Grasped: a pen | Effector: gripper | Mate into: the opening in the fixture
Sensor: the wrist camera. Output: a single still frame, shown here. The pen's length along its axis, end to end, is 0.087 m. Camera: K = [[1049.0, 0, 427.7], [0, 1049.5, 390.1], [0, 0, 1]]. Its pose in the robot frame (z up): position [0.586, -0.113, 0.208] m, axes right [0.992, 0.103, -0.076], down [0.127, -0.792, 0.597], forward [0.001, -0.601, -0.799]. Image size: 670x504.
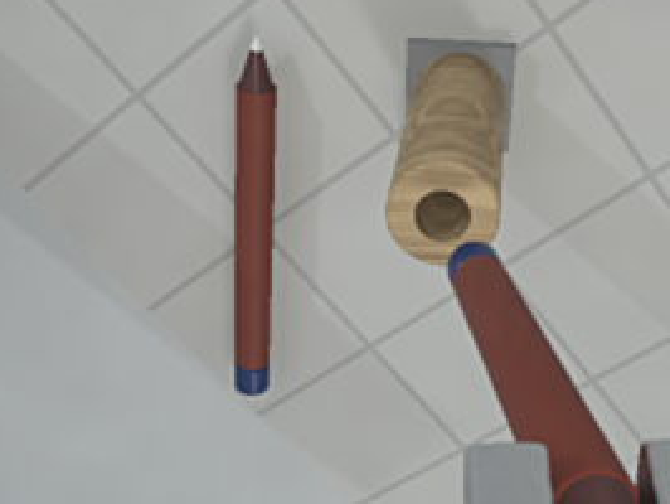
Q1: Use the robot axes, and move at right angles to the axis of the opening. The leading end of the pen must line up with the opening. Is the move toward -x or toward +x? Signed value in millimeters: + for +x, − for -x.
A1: -5.7
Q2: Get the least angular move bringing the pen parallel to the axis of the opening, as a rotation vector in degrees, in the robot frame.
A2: [15, -9, 0]
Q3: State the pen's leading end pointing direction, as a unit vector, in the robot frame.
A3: [-0.15, -0.25, -0.96]
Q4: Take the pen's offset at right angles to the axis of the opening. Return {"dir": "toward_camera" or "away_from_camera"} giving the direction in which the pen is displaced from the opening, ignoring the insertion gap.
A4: {"dir": "away_from_camera"}
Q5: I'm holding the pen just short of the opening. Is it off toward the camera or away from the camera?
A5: It's off away from the camera.
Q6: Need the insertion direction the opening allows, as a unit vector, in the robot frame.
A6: [0.00, 0.00, -1.00]
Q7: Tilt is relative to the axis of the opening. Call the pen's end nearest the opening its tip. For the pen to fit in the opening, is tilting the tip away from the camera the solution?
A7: No
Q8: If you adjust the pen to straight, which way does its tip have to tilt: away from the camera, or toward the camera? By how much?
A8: Toward the camera, 14.6 degrees
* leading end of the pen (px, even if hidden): (472, 265)
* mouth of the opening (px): (442, 216)
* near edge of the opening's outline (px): (445, 190)
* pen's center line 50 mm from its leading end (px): (534, 391)
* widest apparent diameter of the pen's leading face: 41 px
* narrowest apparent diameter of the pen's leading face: 39 px
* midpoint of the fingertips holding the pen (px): (590, 472)
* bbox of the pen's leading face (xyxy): [452, 245, 492, 285]
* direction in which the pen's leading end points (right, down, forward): [-0.10, -0.39, 0.92]
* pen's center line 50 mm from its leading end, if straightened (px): (454, 479)
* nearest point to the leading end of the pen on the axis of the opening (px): (437, 250)
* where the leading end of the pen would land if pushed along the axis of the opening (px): (475, 231)
